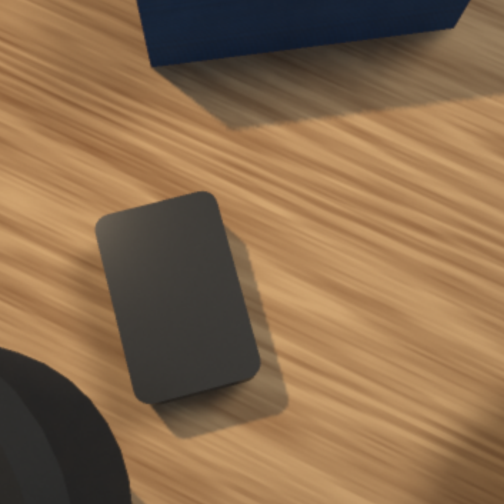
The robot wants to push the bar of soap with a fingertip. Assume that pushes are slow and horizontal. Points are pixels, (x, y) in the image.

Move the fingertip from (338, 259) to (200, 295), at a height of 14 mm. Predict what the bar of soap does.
It slides along with almost no turn.
